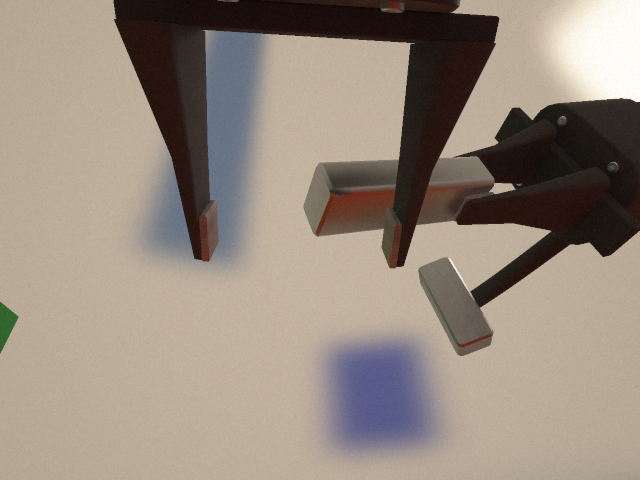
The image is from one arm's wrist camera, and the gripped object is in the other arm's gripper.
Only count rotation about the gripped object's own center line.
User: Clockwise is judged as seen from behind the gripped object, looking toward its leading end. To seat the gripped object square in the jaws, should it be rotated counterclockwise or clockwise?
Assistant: clockwise

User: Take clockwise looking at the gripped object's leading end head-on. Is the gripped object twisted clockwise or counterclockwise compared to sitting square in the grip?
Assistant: clockwise

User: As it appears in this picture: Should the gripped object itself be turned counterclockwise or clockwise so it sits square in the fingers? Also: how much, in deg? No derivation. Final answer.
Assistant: counterclockwise, 3°
